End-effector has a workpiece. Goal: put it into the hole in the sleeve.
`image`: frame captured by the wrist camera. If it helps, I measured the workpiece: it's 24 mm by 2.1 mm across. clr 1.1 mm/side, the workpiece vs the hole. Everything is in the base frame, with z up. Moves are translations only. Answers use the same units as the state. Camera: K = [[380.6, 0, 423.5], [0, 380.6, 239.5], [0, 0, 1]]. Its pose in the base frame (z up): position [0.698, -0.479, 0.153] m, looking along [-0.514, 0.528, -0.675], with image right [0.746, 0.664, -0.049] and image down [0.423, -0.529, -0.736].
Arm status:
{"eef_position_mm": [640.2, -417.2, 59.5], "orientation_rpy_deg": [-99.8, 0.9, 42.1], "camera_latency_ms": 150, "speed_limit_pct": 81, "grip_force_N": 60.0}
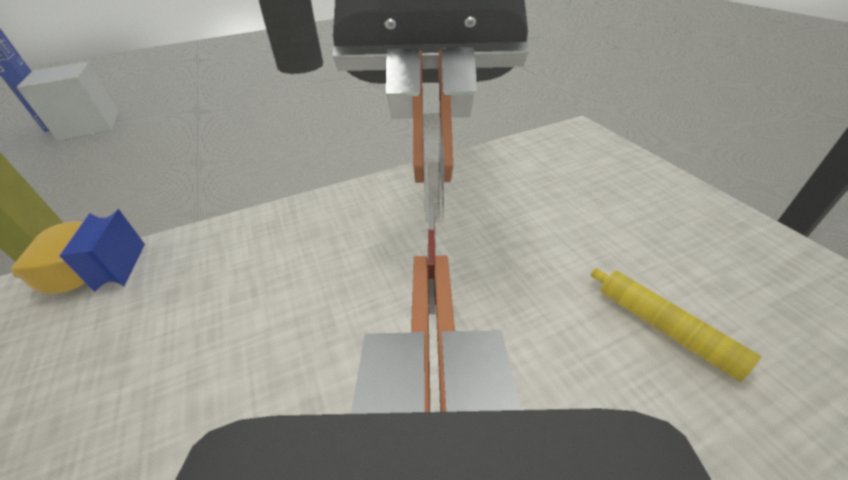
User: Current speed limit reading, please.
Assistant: 81%
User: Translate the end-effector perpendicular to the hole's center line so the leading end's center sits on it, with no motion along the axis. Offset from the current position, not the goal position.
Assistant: [0.5, 1.3, 9.3]
